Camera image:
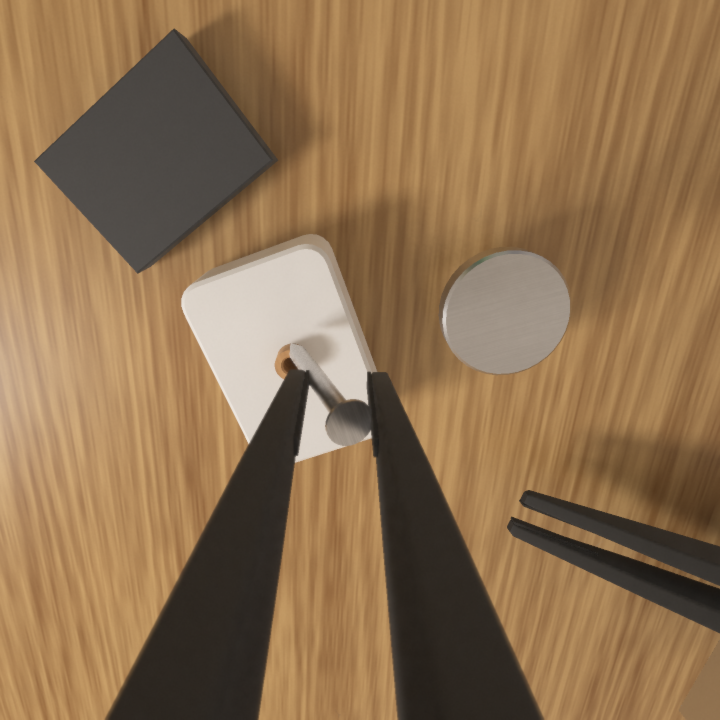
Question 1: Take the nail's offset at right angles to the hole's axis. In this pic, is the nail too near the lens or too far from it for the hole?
Too near
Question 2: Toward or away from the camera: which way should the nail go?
Away from the camera
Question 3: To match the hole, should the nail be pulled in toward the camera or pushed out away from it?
Pushed out
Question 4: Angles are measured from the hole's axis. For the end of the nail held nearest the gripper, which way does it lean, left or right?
right
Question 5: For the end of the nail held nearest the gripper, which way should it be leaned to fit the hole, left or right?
left
